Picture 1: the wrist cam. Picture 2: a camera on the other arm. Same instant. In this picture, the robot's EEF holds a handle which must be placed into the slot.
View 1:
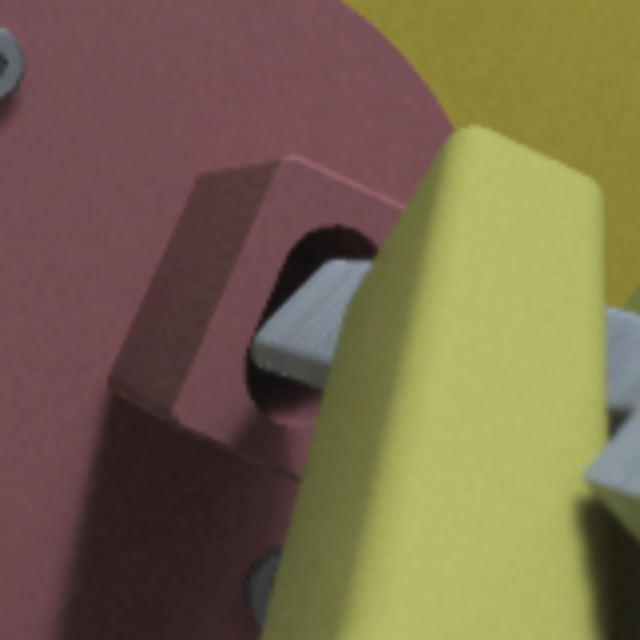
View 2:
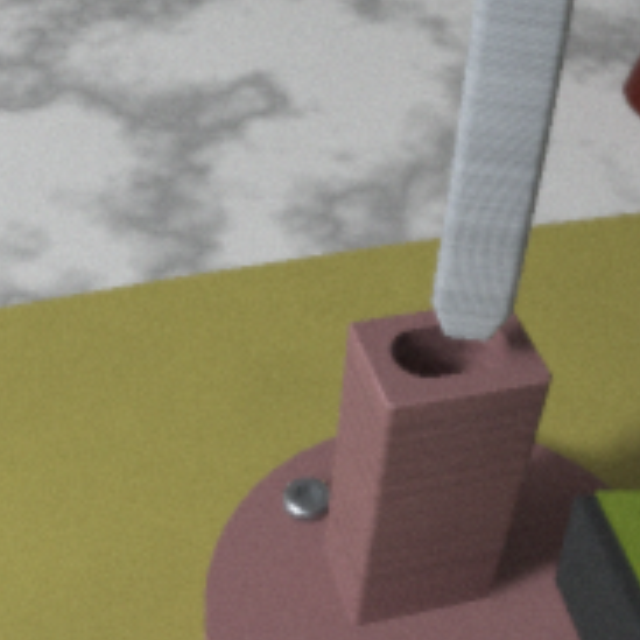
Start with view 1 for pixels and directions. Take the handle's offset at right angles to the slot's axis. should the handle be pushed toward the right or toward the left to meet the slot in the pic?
toward the right
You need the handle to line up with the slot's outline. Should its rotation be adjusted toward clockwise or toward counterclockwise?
It should be adjusted toward counterclockwise.
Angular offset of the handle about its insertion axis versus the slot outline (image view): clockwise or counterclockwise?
clockwise
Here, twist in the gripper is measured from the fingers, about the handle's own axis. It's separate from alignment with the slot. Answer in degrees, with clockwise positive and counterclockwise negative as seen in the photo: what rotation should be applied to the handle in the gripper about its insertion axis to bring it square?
-22°
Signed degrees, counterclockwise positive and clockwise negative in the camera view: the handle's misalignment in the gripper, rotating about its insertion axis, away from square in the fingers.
-22°
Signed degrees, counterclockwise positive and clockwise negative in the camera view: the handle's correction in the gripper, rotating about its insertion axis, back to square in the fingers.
22°
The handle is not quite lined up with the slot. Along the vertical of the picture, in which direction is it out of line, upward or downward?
Upward
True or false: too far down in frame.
False
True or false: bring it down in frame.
True
